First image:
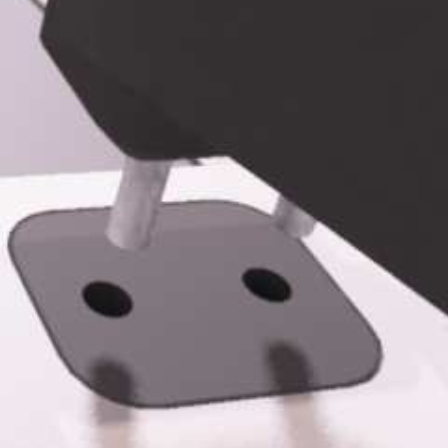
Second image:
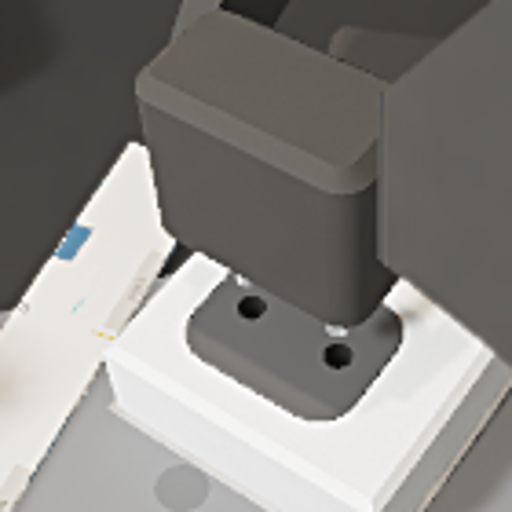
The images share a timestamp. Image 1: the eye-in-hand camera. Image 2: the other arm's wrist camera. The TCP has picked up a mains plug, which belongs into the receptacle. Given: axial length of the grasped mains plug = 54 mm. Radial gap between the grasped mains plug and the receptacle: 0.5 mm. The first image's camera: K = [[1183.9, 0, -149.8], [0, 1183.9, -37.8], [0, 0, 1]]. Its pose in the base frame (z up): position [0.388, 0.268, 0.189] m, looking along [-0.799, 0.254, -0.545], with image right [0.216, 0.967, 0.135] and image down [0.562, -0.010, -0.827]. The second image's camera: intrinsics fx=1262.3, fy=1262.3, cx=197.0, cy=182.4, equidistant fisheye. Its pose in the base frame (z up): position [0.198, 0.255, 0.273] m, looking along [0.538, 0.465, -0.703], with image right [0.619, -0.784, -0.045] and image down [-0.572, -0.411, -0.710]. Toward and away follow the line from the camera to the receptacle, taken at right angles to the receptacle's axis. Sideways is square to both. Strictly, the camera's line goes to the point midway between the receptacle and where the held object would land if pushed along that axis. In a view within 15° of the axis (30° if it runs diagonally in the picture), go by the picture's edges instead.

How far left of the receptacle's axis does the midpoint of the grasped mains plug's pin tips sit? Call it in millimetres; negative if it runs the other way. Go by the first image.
-0.2
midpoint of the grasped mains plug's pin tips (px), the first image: (210, 233)
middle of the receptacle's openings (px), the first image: (188, 291)
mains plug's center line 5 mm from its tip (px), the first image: (223, 195)
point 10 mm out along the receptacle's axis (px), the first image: (212, 218)
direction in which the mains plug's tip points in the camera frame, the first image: [-0.11, 0.88, 0.47]
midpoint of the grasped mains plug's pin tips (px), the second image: (292, 303)
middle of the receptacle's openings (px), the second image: (294, 331)
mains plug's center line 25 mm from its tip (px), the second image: (286, 212)
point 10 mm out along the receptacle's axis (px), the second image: (291, 299)
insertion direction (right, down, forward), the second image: [0.11, 0.65, 0.75]
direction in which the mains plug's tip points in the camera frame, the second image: [0.10, 0.65, 0.75]
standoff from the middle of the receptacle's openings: 8.4 mm
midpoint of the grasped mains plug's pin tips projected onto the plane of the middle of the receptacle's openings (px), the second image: (295, 329)
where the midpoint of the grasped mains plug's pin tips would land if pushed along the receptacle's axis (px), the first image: (190, 294)
